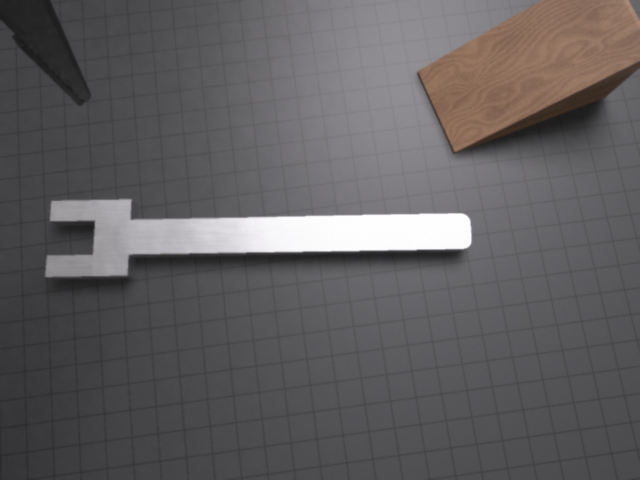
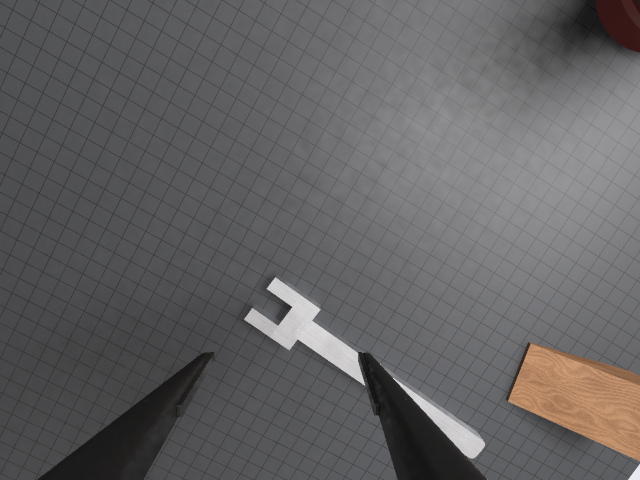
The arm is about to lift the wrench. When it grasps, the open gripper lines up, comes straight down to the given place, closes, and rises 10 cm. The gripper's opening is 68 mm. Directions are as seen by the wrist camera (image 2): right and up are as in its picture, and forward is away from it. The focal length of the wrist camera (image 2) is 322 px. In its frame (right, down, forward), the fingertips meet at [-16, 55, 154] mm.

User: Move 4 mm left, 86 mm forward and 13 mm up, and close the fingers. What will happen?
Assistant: It swings in the fingers, since they grip too far from its center of mass.

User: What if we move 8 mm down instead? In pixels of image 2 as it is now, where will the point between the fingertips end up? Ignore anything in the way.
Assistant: [286, 371]

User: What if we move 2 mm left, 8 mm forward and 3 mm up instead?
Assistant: [283, 344]
